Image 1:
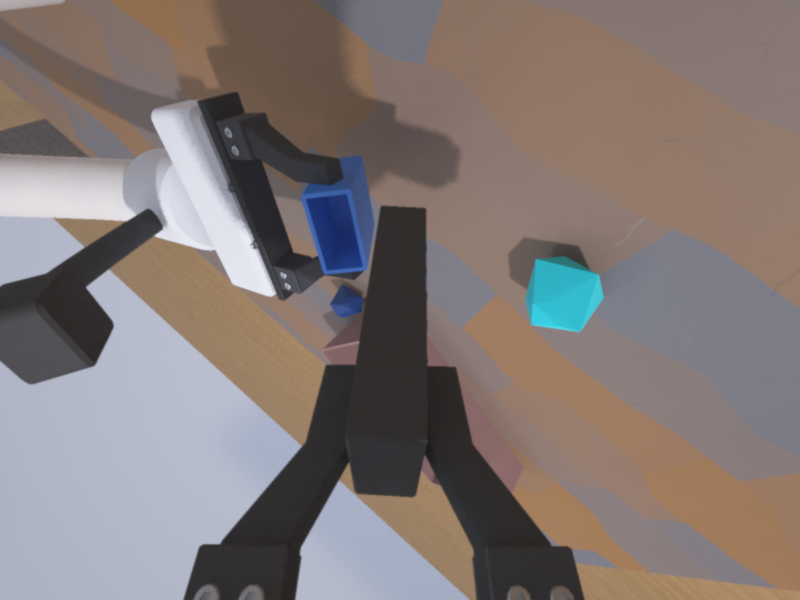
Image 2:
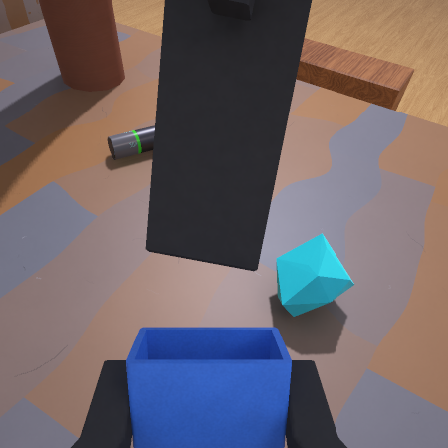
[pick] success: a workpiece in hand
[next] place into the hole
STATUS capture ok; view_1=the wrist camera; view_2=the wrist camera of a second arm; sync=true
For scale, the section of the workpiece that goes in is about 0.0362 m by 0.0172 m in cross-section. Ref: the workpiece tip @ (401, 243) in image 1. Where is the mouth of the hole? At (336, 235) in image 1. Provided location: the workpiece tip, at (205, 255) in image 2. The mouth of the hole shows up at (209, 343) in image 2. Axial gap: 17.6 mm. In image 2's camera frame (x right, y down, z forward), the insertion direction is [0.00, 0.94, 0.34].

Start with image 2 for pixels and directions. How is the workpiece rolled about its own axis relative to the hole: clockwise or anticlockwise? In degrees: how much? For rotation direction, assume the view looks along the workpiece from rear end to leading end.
9° clockwise
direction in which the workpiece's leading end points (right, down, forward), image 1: [0.05, -0.71, 0.70]
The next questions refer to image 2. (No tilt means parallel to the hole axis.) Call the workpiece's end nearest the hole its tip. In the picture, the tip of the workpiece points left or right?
left
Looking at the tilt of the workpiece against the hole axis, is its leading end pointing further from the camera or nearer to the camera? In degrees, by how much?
3° further
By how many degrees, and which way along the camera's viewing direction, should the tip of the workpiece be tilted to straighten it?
3° toward the camera
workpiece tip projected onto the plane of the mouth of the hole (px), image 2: (205, 304)
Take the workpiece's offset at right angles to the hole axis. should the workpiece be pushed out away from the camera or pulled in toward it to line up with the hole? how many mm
pulled in toward the camera, 31.0 mm
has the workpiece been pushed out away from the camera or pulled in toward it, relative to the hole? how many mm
pushed out away from the camera, 31.0 mm
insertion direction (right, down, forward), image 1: [0.02, -0.61, 0.80]
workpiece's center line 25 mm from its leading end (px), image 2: (216, 178)
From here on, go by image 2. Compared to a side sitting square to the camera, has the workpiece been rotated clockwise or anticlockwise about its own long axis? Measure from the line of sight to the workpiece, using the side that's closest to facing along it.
clockwise
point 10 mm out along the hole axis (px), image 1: (332, 245)
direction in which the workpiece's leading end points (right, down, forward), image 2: [-0.14, 0.91, 0.38]
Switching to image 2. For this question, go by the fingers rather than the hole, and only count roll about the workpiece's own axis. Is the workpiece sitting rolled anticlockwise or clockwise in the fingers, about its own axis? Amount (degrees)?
0°
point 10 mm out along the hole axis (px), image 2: (209, 309)
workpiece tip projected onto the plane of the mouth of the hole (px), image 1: (402, 225)
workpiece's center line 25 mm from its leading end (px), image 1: (398, 285)
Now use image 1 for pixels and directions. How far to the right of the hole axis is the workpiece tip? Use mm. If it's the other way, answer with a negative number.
28.7
